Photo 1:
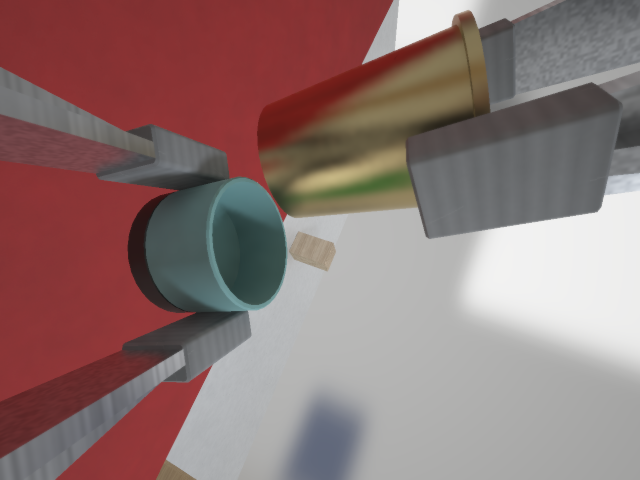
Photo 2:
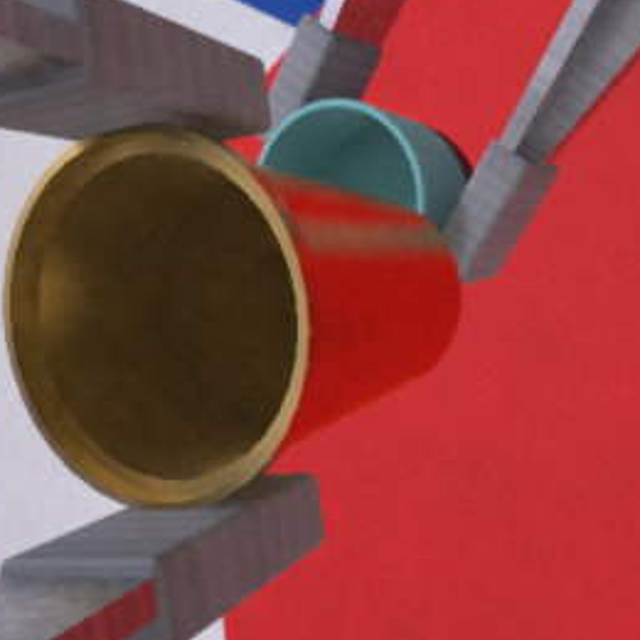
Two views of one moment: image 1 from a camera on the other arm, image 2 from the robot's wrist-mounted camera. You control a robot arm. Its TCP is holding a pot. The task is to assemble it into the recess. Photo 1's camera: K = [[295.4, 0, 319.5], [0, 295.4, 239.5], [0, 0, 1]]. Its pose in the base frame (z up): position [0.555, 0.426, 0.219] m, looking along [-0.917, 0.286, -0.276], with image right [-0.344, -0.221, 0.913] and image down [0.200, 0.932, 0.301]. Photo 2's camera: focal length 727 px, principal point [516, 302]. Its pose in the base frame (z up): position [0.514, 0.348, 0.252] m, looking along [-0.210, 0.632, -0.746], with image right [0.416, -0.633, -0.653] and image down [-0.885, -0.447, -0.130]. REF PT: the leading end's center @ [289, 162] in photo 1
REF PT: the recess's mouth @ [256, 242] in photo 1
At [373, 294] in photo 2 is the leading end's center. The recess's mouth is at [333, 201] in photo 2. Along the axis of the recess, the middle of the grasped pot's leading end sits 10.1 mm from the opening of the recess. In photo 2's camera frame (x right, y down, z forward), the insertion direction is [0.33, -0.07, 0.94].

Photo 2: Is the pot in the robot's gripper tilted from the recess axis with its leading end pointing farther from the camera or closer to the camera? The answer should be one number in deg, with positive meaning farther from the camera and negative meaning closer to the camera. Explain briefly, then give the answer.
If it were straight, the pot would be seen about 31° from end-on
It's seen about 31° from end-on
Its tail end leans 31 - 31 = 0°
Answer: 0

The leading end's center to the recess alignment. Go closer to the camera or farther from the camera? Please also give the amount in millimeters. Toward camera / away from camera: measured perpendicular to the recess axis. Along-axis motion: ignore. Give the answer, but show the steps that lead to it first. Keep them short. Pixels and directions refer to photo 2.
Photo 2: leading end at [373, 294], recess at [333, 201]
Photo 1: leading end at [289, 162], recess at [256, 242]
Let g be the gap along the axis, d the offset away from photo 2's camera, and s the offset downward in photo 2
s ≈ 14.6 mm
In photo 2 it looks -6.8 mm out along the axis: 0.55 g + 0.83 d - 0.09 s = -6.8
In photo 1 it looks 11.1 mm out along the axis: 0.83 g + 0.31 d + 0.47 s = 11.1
Solving: g = 10.1 mm, d = -13.3 mm
Answer: farther, 13.3 mm

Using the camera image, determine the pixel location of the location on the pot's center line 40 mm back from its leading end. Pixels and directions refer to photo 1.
[460, 121]

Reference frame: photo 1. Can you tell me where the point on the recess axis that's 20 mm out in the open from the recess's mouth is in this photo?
[329, 232]

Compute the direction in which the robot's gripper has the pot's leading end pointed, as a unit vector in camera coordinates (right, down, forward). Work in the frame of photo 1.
[-0.92, 0.12, 0.37]

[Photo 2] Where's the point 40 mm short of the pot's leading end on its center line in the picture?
[161, 318]

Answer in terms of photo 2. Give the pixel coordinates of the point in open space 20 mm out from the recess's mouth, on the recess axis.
[252, 192]

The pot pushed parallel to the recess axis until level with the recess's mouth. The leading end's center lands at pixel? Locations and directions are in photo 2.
[405, 291]

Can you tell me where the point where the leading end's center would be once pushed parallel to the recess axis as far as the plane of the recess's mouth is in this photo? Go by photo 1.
[256, 170]

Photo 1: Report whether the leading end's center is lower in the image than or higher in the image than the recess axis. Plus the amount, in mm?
higher, 18.3 mm

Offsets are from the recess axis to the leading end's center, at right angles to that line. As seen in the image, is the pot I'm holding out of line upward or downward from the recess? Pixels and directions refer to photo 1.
upward
